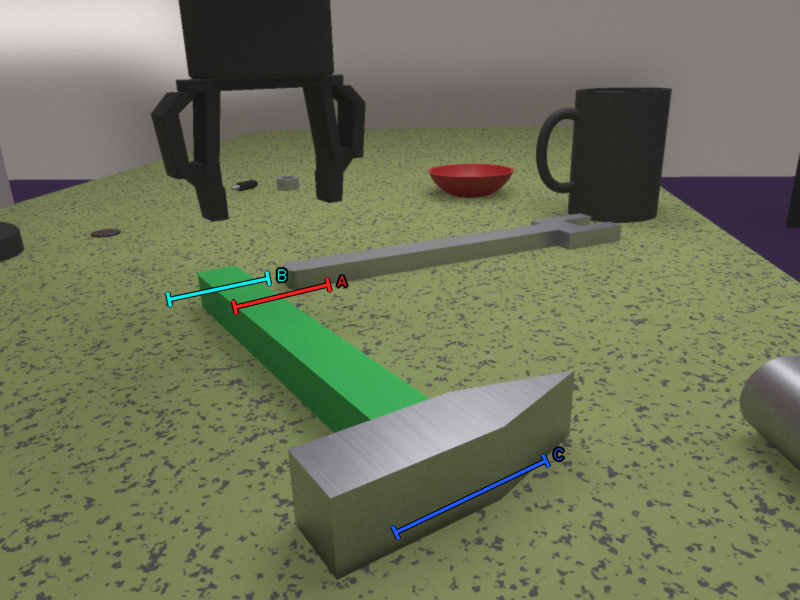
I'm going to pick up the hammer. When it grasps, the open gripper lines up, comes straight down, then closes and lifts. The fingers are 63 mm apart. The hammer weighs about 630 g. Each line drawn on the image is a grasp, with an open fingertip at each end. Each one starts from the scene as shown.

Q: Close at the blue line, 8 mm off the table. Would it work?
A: No.

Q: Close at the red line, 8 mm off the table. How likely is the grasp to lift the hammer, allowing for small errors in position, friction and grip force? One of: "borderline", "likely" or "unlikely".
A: unlikely
